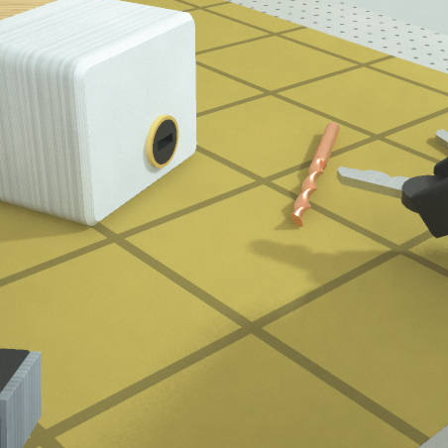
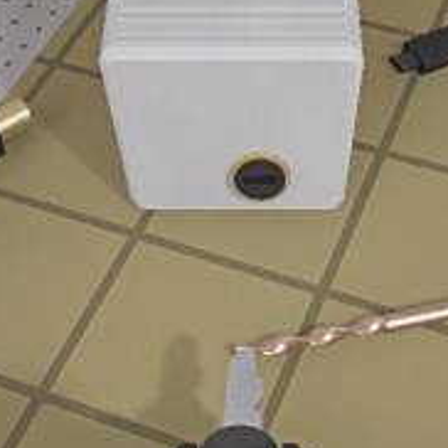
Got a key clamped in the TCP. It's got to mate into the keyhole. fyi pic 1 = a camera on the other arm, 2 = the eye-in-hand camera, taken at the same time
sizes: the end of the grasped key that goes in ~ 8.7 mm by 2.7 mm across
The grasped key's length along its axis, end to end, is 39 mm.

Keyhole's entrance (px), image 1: [165, 141]
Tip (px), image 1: [338, 172]
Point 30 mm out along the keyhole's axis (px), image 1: [248, 161]
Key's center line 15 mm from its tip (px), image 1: [386, 183]
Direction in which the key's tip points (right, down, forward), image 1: [-0.88, -0.24, 0.40]
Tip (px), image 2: [249, 353]
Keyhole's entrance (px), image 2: [259, 180]
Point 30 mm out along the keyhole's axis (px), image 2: [259, 264]
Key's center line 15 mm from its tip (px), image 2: [244, 407]
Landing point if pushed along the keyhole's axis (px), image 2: [251, 167]
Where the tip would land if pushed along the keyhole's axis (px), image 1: [160, 131]
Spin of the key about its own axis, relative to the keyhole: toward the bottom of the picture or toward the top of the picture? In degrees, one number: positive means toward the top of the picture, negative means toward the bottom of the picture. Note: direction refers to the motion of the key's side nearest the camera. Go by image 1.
0
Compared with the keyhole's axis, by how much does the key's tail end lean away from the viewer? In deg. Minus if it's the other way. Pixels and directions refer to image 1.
-4
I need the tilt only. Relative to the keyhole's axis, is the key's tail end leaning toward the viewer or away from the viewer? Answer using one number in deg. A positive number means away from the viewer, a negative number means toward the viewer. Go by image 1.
-4
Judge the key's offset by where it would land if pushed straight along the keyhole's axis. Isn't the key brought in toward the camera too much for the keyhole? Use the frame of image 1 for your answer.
Yes
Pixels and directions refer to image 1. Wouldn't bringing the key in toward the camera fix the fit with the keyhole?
No
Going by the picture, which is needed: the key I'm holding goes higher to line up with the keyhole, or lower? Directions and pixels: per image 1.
lower
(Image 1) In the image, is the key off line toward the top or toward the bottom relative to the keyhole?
Toward the top
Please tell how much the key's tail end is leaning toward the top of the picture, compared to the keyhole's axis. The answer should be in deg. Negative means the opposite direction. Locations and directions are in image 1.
-1
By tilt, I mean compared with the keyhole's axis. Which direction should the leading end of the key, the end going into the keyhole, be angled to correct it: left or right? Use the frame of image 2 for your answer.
left
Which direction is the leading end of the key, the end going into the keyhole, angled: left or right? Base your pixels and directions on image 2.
right
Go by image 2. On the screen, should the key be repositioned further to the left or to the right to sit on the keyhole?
It should be repositioned further to the right.
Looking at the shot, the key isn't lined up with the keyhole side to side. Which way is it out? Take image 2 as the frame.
Left
